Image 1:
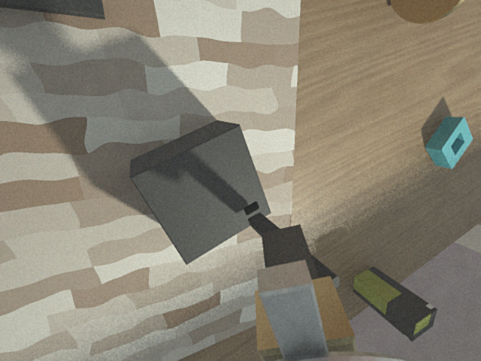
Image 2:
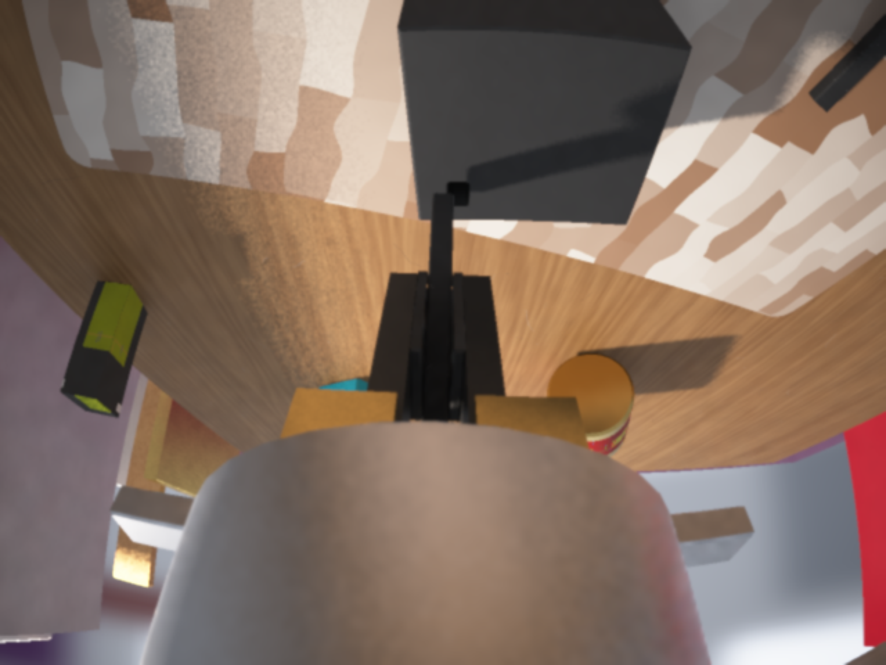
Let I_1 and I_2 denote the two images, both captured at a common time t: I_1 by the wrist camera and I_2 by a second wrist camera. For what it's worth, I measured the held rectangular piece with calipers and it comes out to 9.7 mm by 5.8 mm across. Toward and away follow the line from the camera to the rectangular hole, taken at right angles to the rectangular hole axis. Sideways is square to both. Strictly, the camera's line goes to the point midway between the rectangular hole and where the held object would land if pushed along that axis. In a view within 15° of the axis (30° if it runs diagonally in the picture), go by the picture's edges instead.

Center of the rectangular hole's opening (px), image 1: (251, 208)
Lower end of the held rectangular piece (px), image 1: (255, 218)
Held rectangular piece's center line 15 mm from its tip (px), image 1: (267, 229)
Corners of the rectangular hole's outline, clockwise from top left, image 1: (243, 208), (256, 200), (259, 208), (246, 216)
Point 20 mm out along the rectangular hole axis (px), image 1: (267, 221)
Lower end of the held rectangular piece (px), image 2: (442, 205)
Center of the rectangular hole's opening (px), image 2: (458, 194)
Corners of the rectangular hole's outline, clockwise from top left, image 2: (446, 181), (469, 181), (469, 206), (447, 206)
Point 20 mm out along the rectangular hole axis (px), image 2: (457, 250)
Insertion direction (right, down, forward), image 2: [0.03, -0.89, 0.46]
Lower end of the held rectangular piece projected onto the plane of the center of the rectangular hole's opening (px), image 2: (443, 189)
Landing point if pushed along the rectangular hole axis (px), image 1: (250, 214)
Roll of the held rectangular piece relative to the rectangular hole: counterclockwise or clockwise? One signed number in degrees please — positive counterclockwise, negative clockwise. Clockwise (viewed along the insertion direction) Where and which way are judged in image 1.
-3
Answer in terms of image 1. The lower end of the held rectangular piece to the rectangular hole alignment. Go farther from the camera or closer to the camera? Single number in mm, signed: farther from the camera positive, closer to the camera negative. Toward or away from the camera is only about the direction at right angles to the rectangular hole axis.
-3
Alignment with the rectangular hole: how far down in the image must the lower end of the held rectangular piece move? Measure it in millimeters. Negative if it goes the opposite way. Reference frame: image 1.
-4
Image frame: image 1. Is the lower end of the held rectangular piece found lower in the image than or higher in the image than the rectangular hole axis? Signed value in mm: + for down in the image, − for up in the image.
4
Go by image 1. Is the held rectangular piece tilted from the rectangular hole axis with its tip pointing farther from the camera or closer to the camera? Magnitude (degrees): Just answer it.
0°
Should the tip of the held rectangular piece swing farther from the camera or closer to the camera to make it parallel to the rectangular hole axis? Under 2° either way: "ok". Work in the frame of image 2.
ok
